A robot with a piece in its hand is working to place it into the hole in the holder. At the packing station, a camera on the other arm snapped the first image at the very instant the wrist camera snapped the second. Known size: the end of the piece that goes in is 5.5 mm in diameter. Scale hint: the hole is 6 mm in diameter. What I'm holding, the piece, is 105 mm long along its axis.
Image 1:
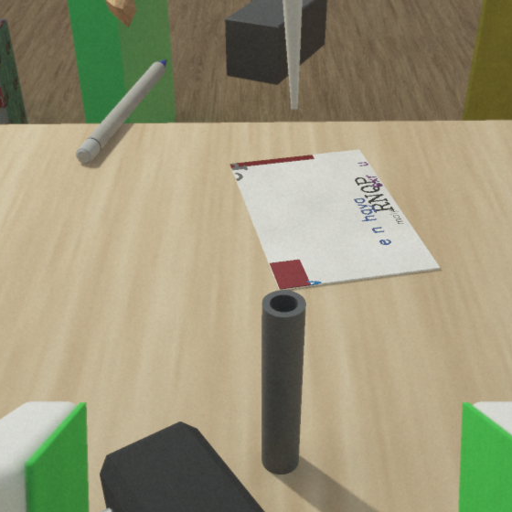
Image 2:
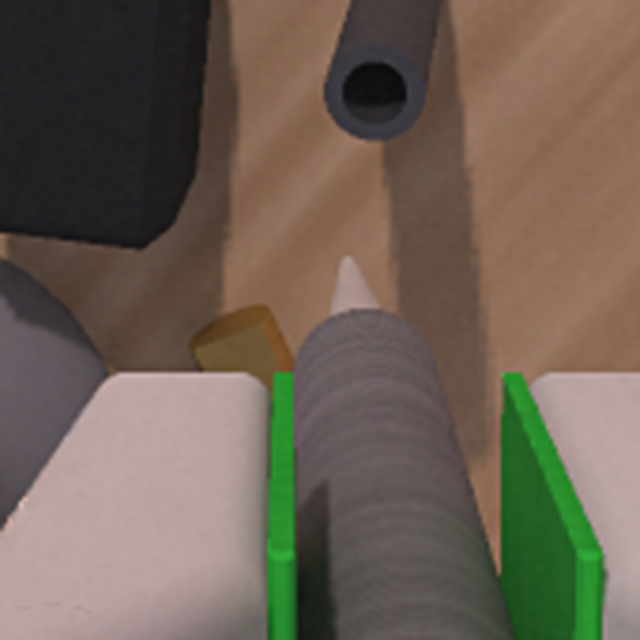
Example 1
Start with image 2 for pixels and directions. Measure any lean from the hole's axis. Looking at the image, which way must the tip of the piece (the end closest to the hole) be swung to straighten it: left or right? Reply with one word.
right
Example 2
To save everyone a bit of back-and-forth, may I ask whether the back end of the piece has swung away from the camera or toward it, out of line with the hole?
Toward
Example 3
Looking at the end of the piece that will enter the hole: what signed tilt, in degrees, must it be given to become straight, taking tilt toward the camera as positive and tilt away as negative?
12°
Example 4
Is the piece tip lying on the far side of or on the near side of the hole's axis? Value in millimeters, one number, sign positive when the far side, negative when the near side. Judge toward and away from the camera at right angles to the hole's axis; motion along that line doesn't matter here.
0
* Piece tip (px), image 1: x=294, y=108
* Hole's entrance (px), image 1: x=283, y=303
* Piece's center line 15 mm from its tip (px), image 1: x=292, y=16
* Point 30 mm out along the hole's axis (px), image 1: x=286, y=175
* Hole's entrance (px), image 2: x=374, y=93
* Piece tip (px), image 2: x=348, y=263
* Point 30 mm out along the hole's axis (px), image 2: x=347, y=201
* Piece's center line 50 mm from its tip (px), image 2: x=372, y=431
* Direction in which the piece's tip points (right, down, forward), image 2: [0.00, -0.12, 0.99]
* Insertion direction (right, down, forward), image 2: [0.10, -0.31, 0.95]
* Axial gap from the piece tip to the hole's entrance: 43 mm
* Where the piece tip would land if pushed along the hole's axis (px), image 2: x=386, y=97
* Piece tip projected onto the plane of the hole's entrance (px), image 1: x=288, y=302
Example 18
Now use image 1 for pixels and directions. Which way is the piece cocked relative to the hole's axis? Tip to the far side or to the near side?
Near side
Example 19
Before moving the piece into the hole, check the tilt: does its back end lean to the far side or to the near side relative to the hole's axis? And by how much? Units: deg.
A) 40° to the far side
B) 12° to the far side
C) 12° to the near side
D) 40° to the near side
B
